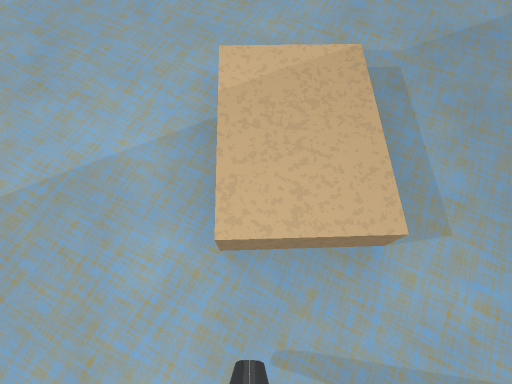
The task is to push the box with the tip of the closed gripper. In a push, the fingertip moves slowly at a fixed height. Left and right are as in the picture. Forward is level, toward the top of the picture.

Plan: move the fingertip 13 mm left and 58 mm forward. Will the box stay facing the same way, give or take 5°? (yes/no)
no

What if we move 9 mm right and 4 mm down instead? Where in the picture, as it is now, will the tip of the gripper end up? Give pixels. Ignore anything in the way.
(273, 363)

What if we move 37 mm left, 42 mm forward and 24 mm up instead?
(143, 240)
